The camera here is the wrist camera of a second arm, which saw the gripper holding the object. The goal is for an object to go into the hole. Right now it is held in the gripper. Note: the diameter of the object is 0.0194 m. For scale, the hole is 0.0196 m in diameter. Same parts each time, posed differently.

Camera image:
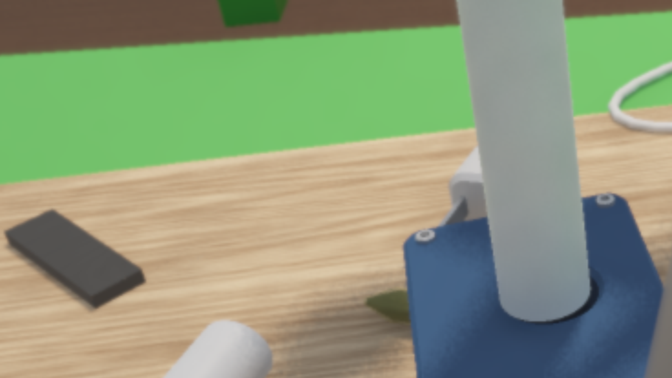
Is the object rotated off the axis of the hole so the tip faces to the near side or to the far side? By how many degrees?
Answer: near side, 1 degree

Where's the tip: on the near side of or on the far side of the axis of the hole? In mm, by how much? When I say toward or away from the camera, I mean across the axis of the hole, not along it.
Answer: near side, 2 mm
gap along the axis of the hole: 2 mm

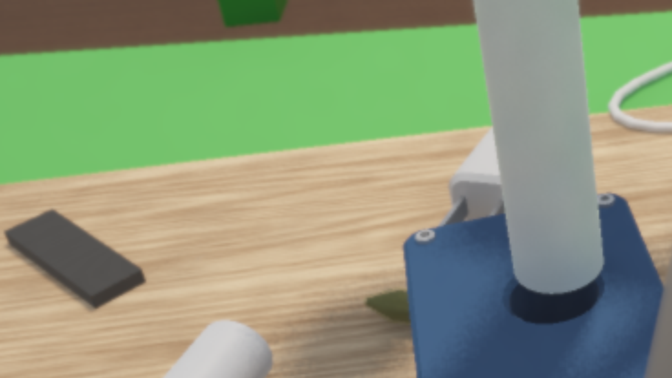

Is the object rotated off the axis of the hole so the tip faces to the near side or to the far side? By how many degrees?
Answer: far side, 2 degrees

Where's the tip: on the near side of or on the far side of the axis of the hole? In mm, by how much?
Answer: far side, 2 mm
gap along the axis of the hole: 5 mm

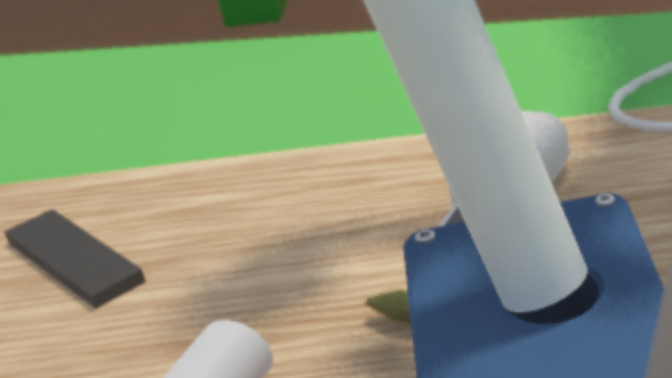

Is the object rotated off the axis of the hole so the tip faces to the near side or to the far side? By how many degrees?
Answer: near side, 11 degrees

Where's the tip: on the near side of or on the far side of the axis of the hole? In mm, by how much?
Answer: near side, 1 mm
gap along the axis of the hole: 3 mm
